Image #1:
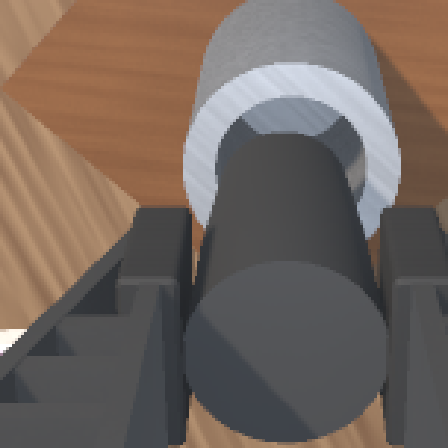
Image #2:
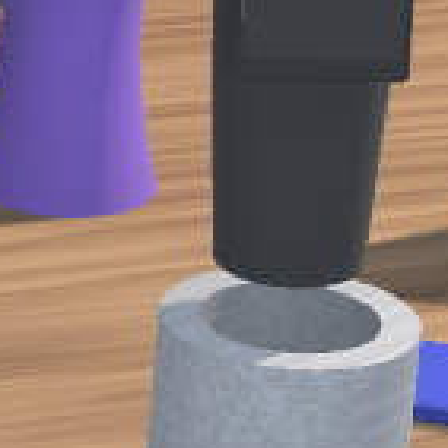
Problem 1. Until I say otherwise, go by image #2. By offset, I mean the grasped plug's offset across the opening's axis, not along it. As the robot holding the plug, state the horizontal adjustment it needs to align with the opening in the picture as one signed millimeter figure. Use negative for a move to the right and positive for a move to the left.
-0.8 mm
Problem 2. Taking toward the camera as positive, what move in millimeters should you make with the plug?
1.0 mm
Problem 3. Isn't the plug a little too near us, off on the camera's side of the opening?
No
